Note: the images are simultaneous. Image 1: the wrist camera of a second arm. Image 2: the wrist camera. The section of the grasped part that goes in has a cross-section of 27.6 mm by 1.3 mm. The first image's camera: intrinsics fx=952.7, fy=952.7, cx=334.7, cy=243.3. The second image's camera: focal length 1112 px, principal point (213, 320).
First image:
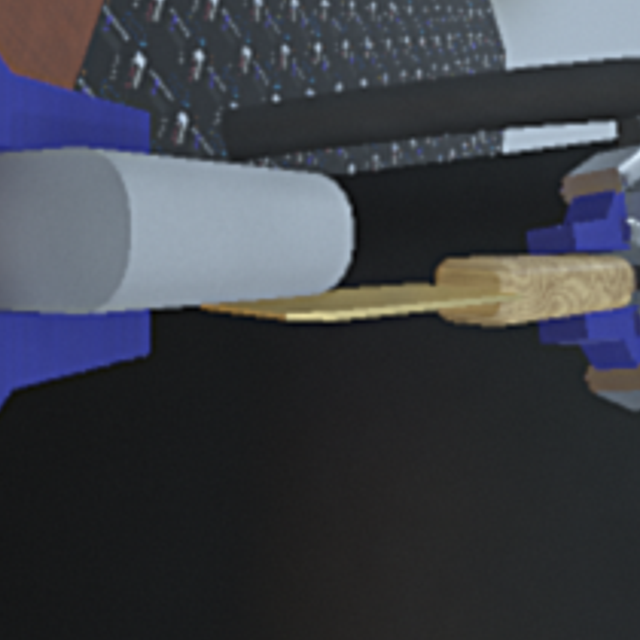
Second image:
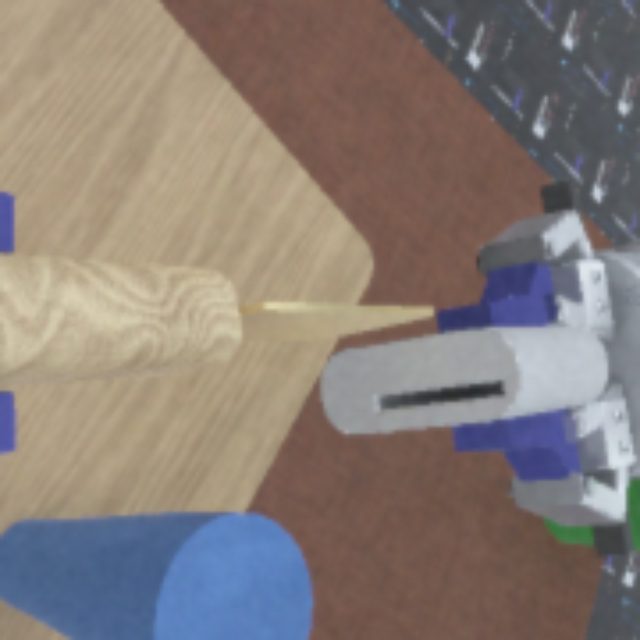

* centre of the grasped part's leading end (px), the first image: (241, 311)
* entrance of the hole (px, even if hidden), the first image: (253, 214)
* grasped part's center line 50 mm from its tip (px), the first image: (410, 296)
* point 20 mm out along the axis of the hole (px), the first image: (321, 217)
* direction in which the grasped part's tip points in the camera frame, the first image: [-0.63, 0.01, -0.77]
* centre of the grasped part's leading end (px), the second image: (387, 324)
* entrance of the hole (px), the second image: (437, 396)
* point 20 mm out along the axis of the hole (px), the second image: (386, 402)
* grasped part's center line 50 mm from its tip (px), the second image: (266, 324)
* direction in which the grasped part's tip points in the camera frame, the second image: [0.55, 0.01, 0.83]
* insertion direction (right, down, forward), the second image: [0.65, -0.01, 0.76]
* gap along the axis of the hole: 5 mm
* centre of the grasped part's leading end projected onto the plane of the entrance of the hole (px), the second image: (400, 324)
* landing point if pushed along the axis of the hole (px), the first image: (222, 312)

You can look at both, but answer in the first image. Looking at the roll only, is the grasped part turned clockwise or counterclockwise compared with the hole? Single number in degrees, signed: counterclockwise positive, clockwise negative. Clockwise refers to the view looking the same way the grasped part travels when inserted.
3

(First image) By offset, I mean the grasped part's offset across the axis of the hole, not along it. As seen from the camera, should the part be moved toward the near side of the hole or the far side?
near

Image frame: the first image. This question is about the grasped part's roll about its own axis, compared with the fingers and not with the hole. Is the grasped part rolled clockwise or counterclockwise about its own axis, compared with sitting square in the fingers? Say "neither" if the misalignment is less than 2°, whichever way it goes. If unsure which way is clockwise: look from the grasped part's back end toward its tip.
counterclockwise

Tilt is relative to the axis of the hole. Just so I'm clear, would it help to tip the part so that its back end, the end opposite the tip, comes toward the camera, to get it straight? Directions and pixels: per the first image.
No

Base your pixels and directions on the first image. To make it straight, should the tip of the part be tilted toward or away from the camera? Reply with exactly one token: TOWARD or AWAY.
TOWARD
